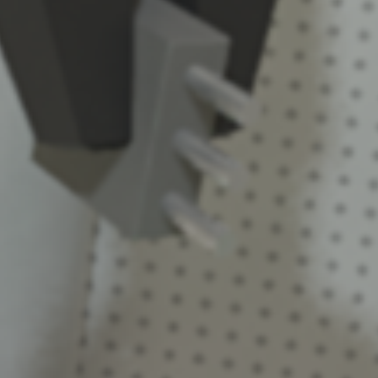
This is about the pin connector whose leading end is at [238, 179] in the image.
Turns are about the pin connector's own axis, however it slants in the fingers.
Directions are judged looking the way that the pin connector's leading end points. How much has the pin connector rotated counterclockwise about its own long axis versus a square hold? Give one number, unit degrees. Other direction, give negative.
2
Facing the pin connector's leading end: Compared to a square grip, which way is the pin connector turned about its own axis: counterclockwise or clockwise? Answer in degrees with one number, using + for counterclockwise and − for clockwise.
-2
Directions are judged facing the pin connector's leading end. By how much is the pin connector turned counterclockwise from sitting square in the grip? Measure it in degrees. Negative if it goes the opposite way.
-2
